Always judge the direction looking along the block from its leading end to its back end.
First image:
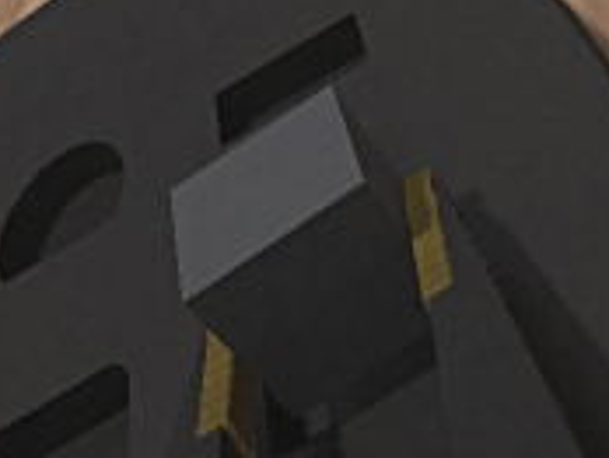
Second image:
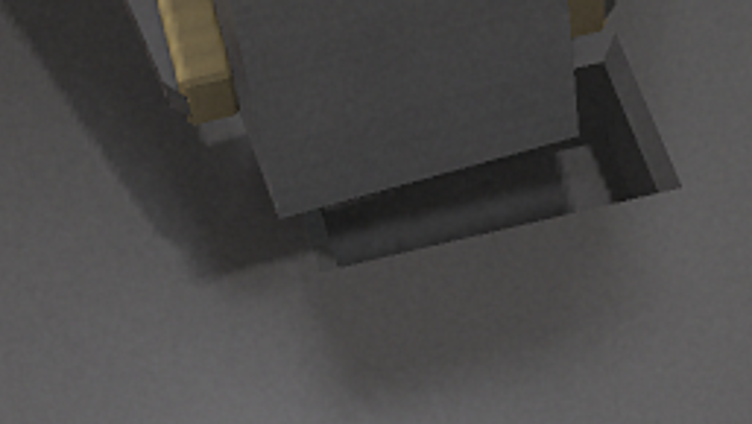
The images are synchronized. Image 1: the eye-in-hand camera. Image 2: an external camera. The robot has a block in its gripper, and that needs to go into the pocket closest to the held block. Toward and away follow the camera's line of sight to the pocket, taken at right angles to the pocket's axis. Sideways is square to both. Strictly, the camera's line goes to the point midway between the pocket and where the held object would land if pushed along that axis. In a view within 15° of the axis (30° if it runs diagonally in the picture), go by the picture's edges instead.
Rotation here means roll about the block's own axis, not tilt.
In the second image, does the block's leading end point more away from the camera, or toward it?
away
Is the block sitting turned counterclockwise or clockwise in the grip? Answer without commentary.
clockwise
